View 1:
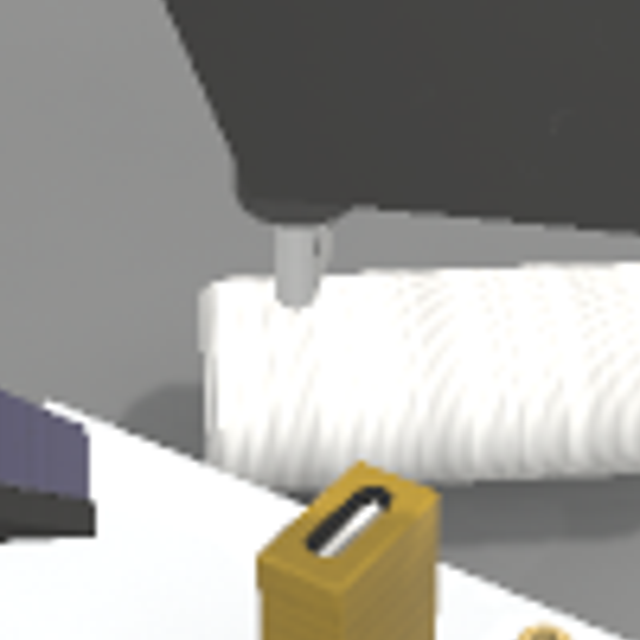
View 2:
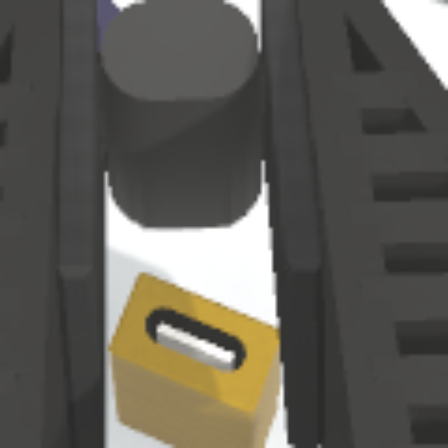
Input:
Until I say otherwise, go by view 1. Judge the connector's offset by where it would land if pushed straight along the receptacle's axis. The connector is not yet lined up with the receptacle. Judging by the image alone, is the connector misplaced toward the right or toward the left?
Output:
Toward the left
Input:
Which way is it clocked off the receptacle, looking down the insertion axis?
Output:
Counterclockwise
